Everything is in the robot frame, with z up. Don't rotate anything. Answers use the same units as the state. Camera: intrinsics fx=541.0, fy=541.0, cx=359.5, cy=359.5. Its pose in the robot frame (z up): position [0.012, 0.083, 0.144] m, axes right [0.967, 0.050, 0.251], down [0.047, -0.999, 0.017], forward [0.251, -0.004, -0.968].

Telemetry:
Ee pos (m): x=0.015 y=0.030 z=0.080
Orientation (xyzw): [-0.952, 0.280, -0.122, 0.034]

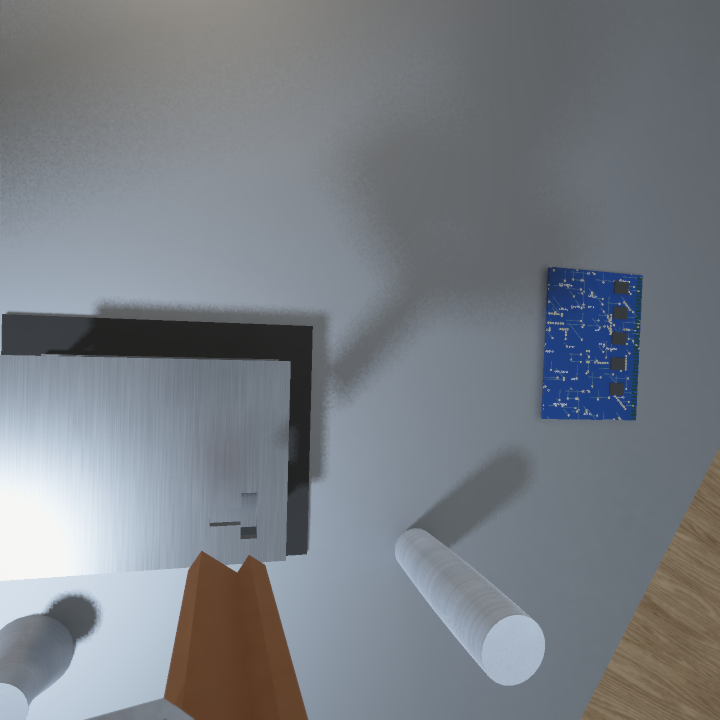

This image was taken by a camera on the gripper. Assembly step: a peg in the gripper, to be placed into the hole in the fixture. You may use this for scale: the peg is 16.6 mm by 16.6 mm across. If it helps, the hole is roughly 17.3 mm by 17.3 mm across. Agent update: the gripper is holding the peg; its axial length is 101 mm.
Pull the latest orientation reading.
[-0.952, 0.280, -0.122, 0.034]

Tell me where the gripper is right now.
x=0.015 y=0.030 z=0.080

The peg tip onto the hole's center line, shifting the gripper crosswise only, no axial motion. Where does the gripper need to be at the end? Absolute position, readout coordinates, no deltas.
x=0.020 y=0.028 z=0.080
